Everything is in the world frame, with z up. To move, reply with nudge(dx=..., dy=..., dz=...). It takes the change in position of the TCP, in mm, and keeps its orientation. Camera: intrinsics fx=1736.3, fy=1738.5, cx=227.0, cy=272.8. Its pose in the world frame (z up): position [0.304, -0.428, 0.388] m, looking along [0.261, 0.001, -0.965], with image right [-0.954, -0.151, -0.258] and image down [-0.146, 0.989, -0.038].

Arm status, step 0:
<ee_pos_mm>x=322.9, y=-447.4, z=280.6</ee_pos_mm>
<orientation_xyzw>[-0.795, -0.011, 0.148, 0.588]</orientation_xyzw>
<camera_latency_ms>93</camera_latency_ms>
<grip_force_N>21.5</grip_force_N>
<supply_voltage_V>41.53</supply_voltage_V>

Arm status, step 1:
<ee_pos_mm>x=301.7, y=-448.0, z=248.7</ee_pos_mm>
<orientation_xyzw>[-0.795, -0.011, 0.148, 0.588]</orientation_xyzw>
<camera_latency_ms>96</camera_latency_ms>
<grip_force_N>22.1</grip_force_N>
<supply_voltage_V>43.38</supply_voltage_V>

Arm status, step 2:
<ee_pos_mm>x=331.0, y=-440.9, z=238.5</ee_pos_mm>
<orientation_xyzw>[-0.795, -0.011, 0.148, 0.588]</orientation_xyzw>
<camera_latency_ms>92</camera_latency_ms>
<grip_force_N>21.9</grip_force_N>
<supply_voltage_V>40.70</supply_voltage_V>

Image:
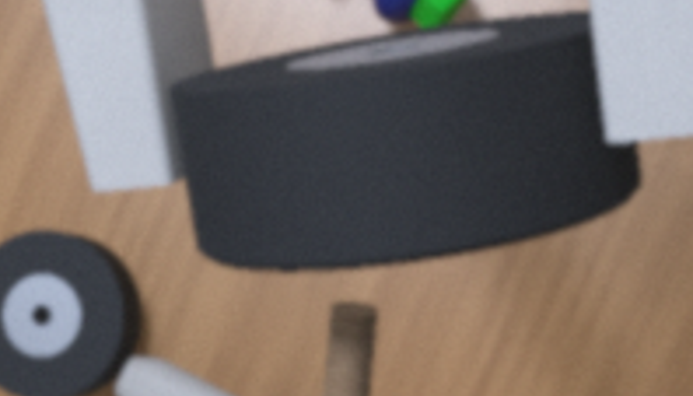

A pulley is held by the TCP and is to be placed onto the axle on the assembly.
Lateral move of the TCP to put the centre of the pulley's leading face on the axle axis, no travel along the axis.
nudge(dx=5.1, dy=-0.3, dz=-0.9)
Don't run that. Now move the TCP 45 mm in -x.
nudge(dx=-45.0, dy=0.0, dz=0.0)
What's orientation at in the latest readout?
[-0.795, -0.011, 0.148, 0.588]
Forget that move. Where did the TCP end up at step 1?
x=301.7, y=-448.0, z=248.7
